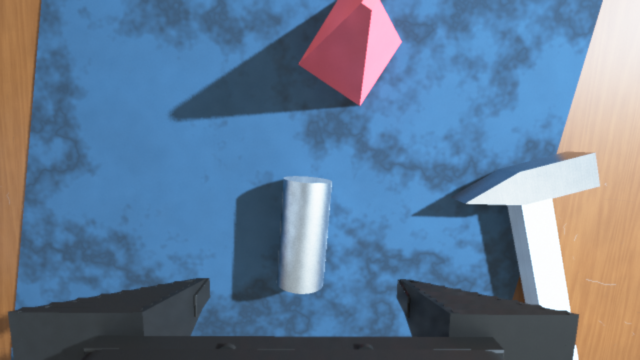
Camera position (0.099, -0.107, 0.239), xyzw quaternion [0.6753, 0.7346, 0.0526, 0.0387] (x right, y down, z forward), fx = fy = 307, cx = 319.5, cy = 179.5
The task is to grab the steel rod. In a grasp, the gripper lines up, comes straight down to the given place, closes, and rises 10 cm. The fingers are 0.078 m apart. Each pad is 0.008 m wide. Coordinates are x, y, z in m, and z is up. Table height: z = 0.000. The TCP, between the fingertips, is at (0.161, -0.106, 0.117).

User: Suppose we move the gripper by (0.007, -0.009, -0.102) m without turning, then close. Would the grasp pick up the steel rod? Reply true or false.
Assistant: true

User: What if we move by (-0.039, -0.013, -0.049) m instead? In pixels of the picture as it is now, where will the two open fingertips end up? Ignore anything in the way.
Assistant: (219, 178) and (359, 180)

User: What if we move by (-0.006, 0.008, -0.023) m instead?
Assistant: (242, 255) and (401, 257)

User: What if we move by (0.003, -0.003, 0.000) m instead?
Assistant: (202, 292) and (388, 294)

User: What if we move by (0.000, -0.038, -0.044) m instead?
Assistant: (167, 244) and (308, 246)

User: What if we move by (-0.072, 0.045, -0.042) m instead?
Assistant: (328, 125) and (475, 127)

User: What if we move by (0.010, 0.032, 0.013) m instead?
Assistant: (282, 334) and (484, 334)

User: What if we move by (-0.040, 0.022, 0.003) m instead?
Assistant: (267, 197) and (465, 200)

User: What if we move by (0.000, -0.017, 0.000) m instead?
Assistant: (169, 284) and (356, 285)
